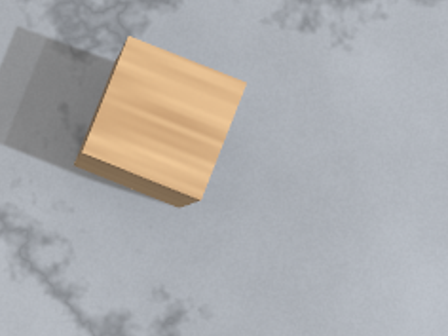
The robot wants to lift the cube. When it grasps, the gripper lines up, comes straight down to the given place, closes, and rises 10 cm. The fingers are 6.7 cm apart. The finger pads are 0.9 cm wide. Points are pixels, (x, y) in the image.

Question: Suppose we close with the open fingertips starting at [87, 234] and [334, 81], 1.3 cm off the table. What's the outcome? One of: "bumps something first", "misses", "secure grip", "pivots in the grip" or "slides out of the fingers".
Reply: slides out of the fingers
